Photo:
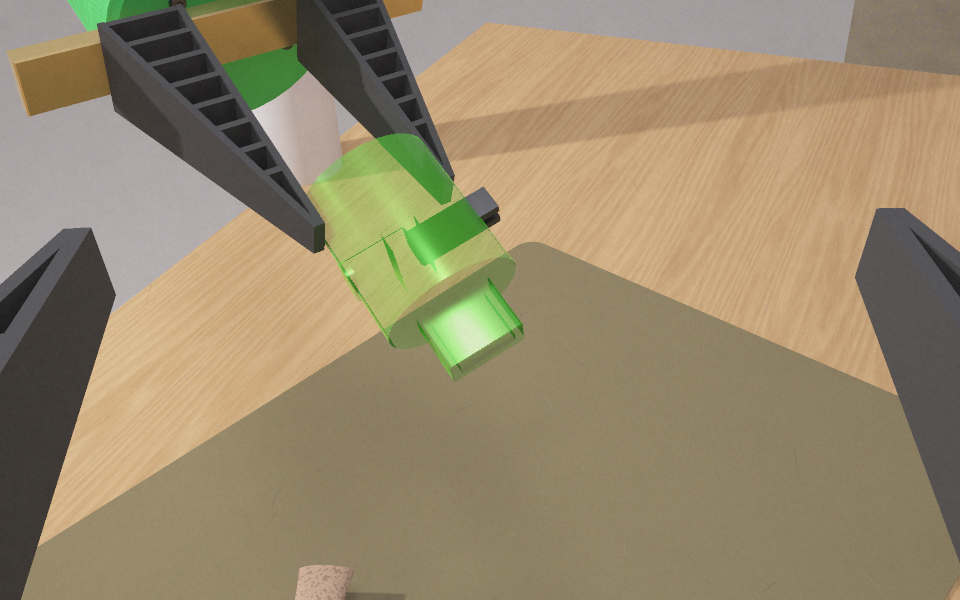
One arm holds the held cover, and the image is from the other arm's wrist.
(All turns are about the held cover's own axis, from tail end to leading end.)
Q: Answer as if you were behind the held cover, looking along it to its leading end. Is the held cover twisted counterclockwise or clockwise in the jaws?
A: clockwise
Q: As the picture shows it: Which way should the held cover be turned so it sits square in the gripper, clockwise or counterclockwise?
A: clockwise
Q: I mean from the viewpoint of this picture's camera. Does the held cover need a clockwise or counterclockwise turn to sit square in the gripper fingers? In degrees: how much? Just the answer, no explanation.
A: 18° clockwise
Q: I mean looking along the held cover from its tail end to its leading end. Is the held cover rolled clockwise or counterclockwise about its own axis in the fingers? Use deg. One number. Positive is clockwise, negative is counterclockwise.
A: +18
